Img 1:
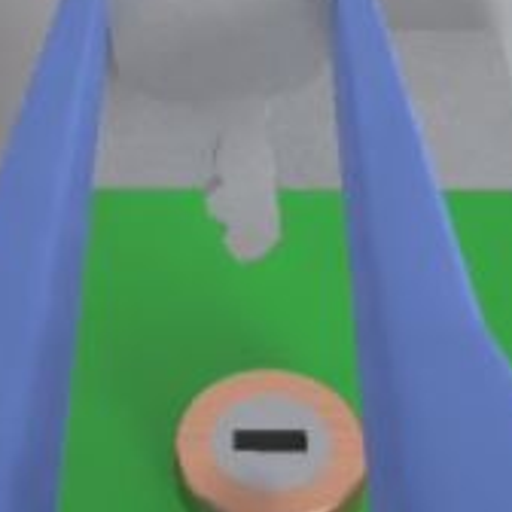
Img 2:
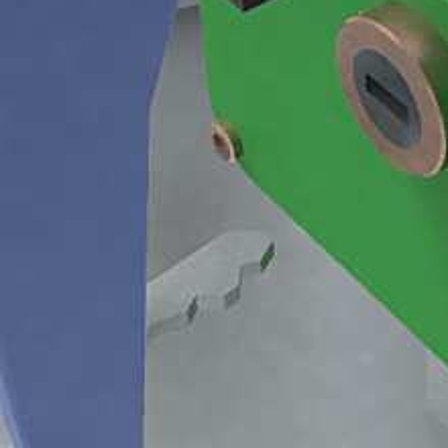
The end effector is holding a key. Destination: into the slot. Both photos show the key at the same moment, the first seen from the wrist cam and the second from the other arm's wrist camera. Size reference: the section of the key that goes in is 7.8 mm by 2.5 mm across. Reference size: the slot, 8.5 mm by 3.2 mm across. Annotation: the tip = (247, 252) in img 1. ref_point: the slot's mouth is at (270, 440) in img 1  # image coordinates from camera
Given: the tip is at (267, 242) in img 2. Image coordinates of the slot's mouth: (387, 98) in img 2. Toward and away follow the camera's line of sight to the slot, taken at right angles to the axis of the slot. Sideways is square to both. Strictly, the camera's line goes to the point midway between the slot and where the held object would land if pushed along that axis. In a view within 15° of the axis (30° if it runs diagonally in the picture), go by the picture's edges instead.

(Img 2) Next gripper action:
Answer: Tilt the key's back end 4.1° toward the top of the picture and 3.3° further from the camera, pivoting on its tip. Shift the key 8 mm toward the top of the picture and 6 mm nearer to the camera. Then slide it straight in.
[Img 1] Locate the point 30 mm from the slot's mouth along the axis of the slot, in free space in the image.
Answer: (273, 243)
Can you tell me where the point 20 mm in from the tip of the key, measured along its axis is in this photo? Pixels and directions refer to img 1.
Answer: (230, 111)
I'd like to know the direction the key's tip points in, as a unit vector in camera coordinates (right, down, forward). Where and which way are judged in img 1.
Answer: [0.11, 0.86, 0.50]
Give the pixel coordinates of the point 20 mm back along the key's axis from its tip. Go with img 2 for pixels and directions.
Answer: (126, 338)
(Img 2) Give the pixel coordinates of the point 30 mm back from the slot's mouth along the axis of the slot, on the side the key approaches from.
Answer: (174, 214)
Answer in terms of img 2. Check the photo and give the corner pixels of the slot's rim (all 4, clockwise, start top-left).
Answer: (365, 71), (408, 107), (408, 126), (366, 90)
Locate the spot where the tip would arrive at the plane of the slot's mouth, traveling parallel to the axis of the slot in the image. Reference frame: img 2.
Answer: (401, 165)
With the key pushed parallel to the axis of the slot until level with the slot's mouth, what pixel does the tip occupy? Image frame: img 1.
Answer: (246, 377)
